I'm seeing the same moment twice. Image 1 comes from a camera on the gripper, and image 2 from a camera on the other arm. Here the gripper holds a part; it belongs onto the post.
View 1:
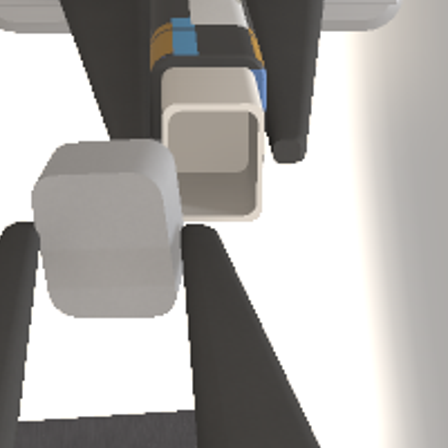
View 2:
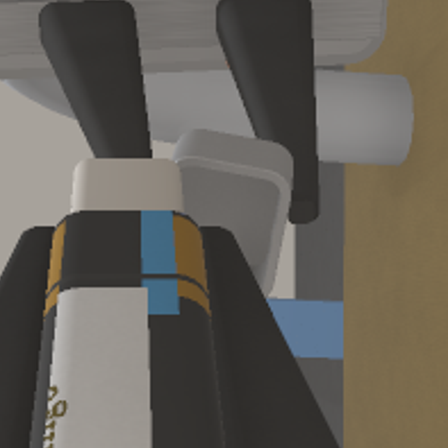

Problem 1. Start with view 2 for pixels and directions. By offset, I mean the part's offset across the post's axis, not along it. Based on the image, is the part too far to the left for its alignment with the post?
No
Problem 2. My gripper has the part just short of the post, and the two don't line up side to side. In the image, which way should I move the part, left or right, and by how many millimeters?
Left, 15.3 mm
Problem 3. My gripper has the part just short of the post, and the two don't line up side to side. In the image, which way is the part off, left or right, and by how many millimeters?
Right, 15.3 mm
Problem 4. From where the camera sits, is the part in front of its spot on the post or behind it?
behind
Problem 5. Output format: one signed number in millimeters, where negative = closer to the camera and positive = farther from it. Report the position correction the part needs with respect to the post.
-7.2
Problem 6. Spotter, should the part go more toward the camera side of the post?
Yes
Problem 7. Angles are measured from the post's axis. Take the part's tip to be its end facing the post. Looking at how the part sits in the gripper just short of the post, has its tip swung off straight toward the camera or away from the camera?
Its tip has swung 5° toward the camera.
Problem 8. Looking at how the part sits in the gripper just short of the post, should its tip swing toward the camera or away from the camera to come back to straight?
Its tip should swing 5° away from the camera.
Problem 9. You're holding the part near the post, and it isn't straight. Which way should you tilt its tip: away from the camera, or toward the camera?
away
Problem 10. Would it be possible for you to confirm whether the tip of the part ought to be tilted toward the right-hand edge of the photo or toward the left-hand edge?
It ought to be tilted toward the right-hand edge.
